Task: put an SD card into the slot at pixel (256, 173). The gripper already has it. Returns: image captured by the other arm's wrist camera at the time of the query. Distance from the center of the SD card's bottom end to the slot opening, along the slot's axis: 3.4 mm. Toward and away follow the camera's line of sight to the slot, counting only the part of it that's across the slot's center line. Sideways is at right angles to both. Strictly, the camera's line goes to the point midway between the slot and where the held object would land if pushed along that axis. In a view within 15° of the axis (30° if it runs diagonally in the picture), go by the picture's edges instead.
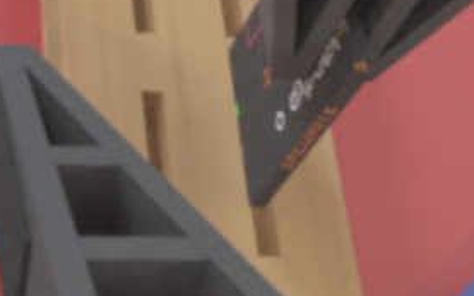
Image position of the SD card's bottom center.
(245, 127)
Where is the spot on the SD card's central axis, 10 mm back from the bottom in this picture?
(272, 87)
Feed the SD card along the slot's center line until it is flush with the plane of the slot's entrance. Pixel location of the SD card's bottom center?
(237, 140)
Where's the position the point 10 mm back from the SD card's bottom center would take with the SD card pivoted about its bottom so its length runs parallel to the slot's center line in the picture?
(269, 85)
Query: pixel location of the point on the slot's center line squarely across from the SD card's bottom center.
(264, 160)
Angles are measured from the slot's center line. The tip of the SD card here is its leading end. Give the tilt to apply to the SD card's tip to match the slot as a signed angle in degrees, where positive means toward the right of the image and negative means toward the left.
+2.5°
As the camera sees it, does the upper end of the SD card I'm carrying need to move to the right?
No
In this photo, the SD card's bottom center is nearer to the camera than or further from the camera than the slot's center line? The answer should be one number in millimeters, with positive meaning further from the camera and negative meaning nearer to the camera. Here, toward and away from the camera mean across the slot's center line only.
3.1
